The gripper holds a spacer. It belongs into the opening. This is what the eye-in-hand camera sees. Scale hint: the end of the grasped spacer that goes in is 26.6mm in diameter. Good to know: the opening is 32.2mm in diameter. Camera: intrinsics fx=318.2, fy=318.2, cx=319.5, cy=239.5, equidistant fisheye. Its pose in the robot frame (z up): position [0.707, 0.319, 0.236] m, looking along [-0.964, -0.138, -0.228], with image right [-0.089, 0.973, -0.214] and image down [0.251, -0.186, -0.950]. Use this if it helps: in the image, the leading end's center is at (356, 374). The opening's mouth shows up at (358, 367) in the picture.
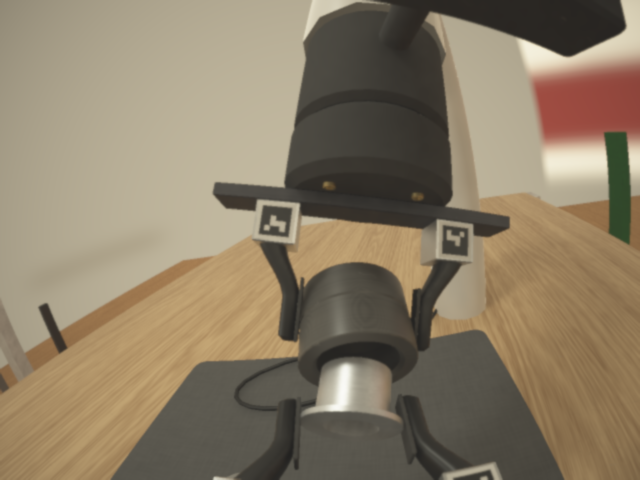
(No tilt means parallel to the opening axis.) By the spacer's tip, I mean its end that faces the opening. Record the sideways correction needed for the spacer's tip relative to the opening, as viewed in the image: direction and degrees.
Left, 9°

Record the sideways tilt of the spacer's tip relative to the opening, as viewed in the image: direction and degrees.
Right, 9°

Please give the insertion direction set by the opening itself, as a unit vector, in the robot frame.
[-0.92, 0.00, 0.40]

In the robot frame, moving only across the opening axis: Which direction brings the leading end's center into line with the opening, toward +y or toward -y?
+y

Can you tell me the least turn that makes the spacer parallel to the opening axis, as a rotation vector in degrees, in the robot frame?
[3, 0, 8]

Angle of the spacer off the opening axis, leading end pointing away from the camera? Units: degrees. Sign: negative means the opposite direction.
-1

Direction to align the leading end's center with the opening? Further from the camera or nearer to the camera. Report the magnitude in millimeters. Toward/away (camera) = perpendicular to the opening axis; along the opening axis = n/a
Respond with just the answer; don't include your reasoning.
Nearer, 1.8 mm

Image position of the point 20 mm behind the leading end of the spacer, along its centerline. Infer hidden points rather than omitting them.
(351, 423)

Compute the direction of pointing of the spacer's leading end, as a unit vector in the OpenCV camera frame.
[0.14, -0.63, 0.77]

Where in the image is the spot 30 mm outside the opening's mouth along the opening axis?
(364, 441)

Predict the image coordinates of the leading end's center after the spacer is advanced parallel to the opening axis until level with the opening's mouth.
(355, 369)

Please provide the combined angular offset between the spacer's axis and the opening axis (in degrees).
9 degrees
